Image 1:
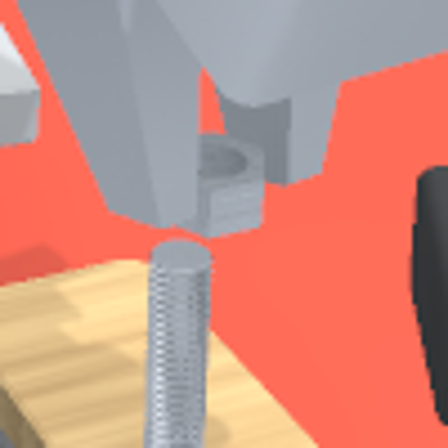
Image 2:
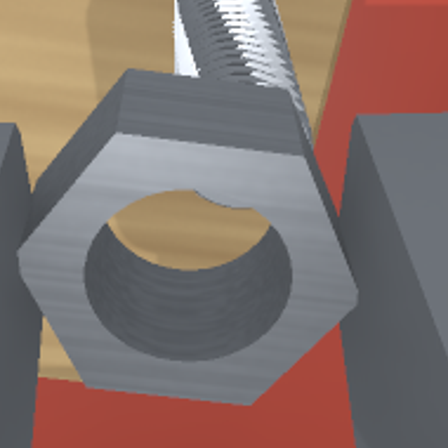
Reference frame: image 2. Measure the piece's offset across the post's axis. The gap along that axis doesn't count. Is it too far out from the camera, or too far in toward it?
Too far in toward the camera, 1.7 mm.
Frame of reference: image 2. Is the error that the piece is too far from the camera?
No
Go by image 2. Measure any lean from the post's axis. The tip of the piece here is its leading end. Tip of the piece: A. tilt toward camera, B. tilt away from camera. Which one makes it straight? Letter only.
A
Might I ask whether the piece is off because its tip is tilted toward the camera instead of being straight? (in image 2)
No
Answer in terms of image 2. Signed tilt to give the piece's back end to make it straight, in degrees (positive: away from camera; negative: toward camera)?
+2°
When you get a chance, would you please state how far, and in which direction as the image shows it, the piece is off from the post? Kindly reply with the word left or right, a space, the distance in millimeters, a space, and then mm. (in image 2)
left 3.8 mm
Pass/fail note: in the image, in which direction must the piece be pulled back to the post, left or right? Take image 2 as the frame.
Right
